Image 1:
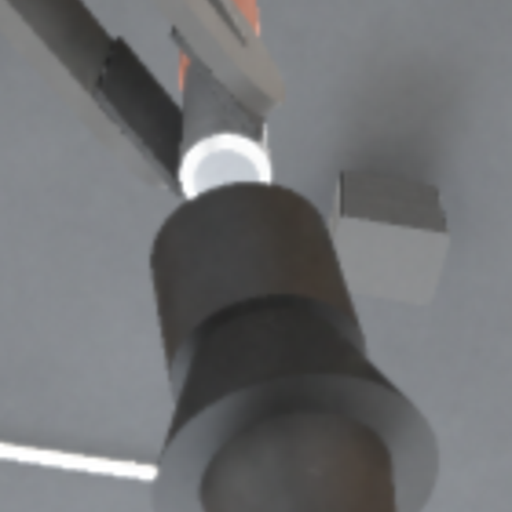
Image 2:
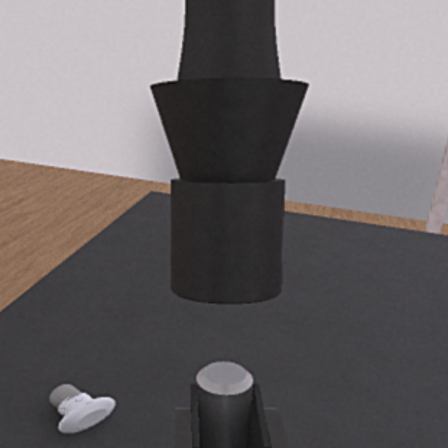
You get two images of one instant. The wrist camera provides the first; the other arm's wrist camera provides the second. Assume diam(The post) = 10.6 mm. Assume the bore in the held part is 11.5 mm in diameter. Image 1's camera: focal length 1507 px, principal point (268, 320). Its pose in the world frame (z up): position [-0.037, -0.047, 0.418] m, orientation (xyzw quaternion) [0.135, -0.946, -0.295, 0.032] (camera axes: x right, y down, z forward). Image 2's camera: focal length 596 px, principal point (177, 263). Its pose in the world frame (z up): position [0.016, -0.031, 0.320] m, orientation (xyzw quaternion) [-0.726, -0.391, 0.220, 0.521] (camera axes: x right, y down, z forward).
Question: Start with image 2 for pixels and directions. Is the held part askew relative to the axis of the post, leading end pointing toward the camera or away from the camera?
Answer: Toward
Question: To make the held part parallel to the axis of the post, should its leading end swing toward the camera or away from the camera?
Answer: Away
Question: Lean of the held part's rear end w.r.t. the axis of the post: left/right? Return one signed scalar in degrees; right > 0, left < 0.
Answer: -1
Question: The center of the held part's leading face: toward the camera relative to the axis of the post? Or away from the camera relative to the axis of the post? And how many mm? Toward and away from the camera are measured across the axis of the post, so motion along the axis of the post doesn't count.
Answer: Away, 1.9 mm
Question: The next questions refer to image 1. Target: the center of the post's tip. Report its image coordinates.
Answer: (226, 180)
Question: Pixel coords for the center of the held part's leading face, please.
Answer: (240, 255)
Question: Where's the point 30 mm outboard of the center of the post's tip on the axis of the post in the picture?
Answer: (231, 306)
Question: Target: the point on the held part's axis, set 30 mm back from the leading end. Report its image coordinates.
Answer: (286, 441)
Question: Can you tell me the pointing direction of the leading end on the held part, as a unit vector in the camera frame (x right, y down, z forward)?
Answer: [-0.16, -0.63, 0.76]
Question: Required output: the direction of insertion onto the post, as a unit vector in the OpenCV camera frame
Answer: [-0.04, -0.51, 0.86]
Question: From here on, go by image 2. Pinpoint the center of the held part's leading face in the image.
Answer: (225, 290)
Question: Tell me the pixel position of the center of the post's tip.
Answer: (224, 372)
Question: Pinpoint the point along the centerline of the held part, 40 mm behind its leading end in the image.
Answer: (229, 59)
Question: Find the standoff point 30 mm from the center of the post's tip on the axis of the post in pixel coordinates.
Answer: (230, 221)
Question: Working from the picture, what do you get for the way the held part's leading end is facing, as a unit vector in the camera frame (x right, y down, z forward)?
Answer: [0.00, 0.98, 0.19]
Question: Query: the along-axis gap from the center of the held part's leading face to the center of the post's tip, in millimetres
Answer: 16.3 mm
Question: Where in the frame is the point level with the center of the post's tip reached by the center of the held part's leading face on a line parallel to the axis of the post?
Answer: (223, 367)
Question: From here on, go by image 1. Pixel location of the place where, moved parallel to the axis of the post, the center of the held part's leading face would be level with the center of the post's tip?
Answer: (237, 191)
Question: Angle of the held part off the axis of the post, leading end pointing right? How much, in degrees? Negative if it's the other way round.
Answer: -6
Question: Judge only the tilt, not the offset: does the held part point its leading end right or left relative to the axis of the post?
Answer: Left
